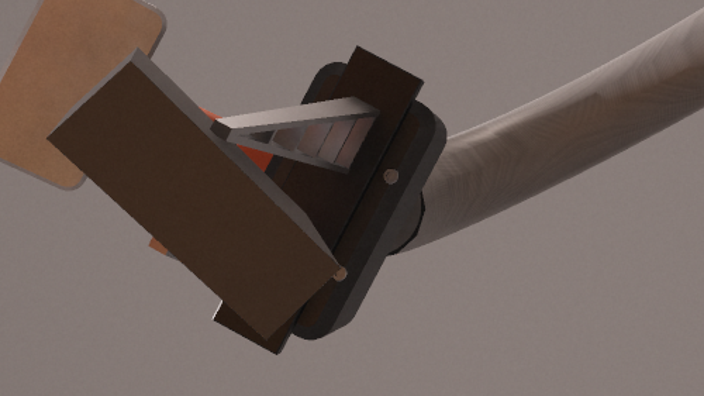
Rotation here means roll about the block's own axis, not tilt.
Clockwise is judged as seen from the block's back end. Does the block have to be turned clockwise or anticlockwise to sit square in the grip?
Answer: Clockwise
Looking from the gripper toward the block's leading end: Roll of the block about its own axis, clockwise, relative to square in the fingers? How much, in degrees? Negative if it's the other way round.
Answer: -19
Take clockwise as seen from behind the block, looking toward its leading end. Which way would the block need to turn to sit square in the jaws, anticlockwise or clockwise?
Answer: Clockwise
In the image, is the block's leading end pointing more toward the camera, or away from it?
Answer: Toward
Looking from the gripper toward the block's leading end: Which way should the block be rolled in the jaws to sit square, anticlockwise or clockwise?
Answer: Clockwise
